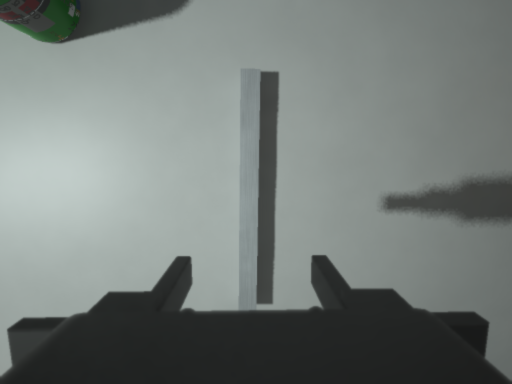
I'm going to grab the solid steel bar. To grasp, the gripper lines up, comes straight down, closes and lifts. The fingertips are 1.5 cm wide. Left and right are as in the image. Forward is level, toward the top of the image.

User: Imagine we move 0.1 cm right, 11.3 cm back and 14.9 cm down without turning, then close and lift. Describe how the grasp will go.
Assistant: It swings in the fingers, since they grip too far from its center of mass.
